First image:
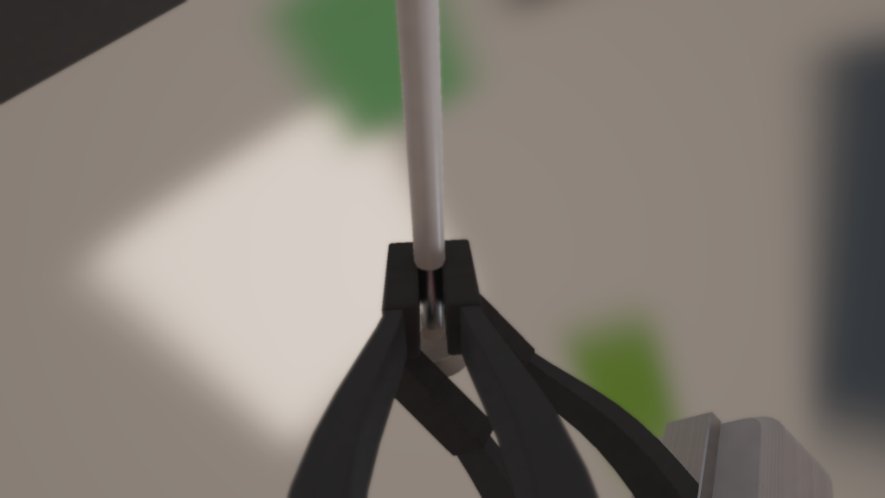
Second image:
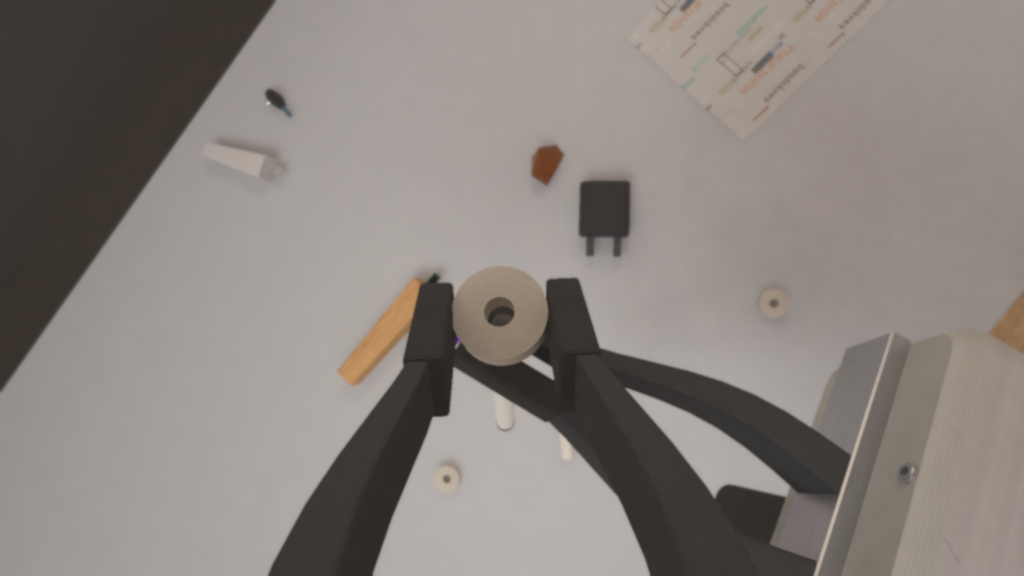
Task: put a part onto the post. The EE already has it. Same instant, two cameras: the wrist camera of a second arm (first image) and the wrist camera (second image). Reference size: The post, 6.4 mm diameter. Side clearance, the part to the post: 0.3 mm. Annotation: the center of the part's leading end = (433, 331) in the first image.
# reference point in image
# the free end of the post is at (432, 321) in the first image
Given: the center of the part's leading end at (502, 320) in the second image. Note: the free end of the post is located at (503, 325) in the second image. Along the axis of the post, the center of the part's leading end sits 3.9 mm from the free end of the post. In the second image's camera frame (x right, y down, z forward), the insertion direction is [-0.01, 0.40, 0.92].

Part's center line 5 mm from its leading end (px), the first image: (436, 342)
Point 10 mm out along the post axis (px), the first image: (433, 346)
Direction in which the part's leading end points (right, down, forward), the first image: [-0.15, -0.78, -0.60]
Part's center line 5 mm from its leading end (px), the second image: (500, 314)
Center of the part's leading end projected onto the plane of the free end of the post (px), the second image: (502, 325)
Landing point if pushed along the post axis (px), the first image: (432, 321)

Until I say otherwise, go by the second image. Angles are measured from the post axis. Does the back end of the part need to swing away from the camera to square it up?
Yes

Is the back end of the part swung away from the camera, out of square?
No

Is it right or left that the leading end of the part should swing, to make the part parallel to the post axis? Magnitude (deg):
Left, 4.6 deg

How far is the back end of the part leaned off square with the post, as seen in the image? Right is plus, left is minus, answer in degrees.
-4.6°
